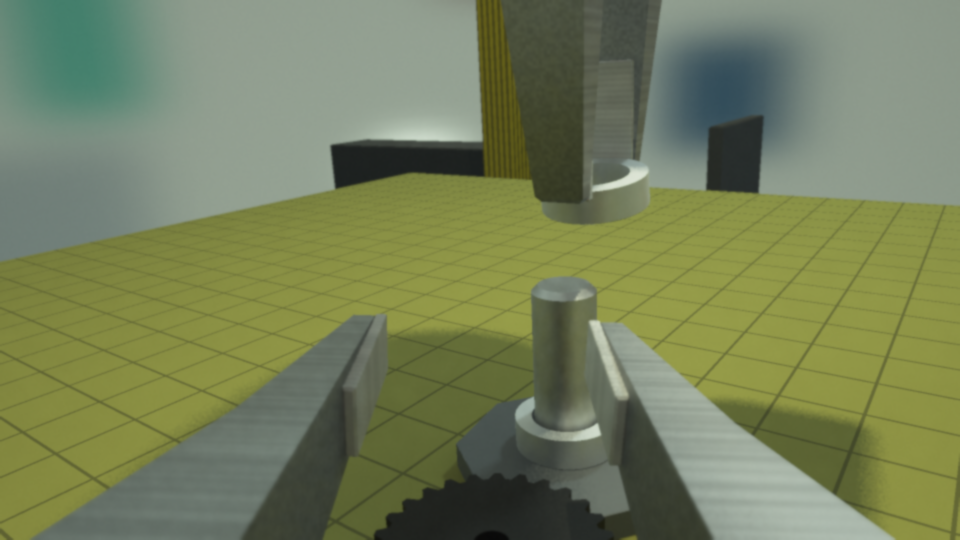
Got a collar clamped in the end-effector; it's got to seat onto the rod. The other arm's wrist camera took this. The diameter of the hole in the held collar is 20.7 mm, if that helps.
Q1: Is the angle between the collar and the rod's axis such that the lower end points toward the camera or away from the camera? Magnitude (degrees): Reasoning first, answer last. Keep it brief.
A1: If it were straight, the collar would be seen about 79° from end-on
It's seen about 70° from end-on
Its rear end leans 79 - 70 = 9° toward the camera, so its lower end points away from the camera
Answer: Away, 9°
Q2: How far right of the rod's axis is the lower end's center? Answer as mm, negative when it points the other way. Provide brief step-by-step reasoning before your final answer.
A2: Lower end at (595, 205), rod at (563, 284)
Gap along the axis ≈ 20.7 mm
Pushed straight on, it lands at (595, 273)
Its miss has a component of 31.9 px right
Scale that way ≈ 3.48 px/mm
Offset = 31.9 / 3.48 = 9.2 mm
Answer: +9.2
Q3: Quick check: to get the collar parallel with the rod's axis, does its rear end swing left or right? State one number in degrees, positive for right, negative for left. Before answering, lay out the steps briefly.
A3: Lower end at (595, 205)
10 mm back along its center line: (592, 171)
If it were straight, that would be at (595, 170)
The difference has a component of 2.7 px left
At about 3.59 px/mm, that's 2.7 / 3.59 = 0.8 mm
Its rear end leans asin(0.8 / 10) = 5° that way, so its lower end points right
Answer: +5
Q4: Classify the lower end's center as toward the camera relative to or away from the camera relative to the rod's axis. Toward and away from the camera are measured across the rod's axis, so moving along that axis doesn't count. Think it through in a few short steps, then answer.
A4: Lower end at (595, 205), rod at (563, 284)
Gap along the axis ≈ 20.7 mm
Pushed straight on, it lands at (595, 273)
Its miss has a component of 9.9 px away from the camera
Scale that way ≈ 1.02 px/mm
Offset = 9.9 / 1.02 = 9.7 mm
Answer: Away
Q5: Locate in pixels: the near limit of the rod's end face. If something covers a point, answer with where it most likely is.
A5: (563, 292)
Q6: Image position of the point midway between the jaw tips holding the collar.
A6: (590, 189)
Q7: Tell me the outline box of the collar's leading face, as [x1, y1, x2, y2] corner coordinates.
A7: [542, 187, 649, 225]
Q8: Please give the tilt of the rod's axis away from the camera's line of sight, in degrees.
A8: 72°
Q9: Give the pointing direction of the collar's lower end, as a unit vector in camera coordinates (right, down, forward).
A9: [0.14, 0.90, 0.41]
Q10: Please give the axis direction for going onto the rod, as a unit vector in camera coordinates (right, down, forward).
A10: [0.05, 0.96, 0.28]
